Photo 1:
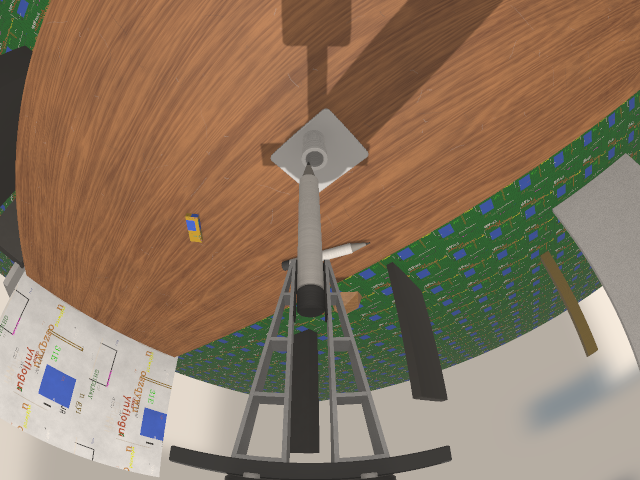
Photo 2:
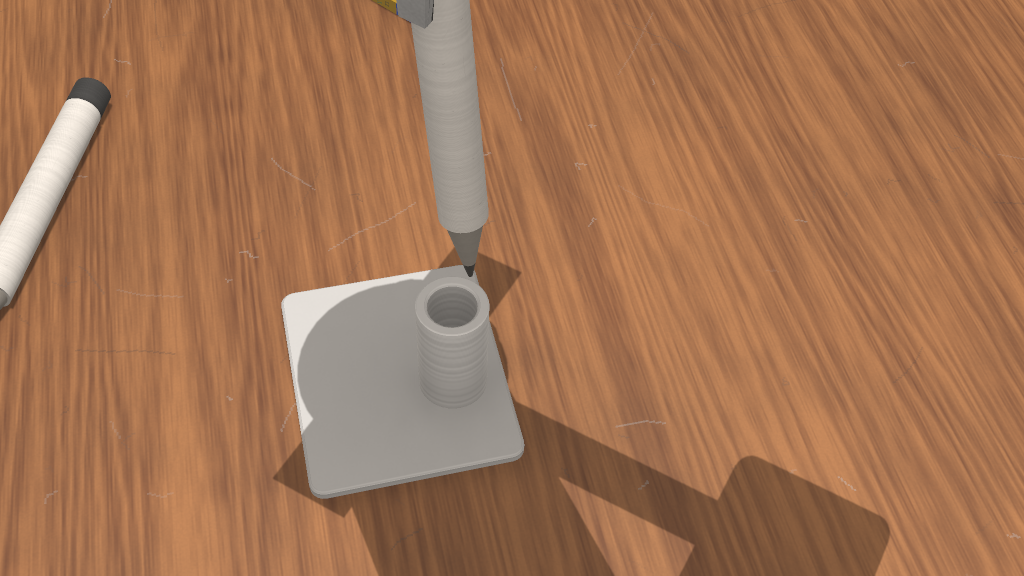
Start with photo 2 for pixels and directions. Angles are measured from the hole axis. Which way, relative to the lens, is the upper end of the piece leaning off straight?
Away from the lens
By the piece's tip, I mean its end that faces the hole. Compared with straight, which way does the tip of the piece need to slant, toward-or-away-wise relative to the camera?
Away from the camera
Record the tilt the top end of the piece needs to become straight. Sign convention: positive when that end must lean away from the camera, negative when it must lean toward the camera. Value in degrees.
-2°
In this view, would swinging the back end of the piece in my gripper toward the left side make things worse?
Yes
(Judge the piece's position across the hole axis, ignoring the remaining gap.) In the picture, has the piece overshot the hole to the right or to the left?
It has overshot to the right.
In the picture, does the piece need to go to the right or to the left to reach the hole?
It needs to go to the left.
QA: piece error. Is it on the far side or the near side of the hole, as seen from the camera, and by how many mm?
Far side, 2.7 mm
